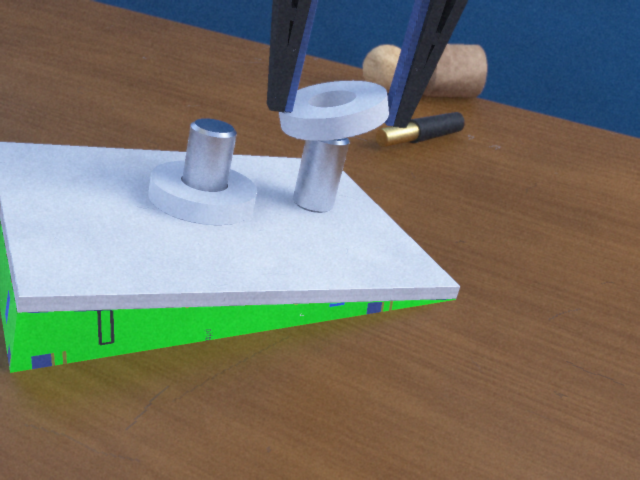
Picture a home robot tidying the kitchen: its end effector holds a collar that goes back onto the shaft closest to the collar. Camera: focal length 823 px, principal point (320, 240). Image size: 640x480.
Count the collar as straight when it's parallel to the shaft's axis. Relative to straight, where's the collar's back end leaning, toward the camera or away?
It's leaning toward the camera.

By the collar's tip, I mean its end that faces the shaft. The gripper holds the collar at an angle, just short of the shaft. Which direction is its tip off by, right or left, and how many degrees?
Right, 19 degrees

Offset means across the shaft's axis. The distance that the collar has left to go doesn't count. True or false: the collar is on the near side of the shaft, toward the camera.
True

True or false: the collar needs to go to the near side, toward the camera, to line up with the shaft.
False
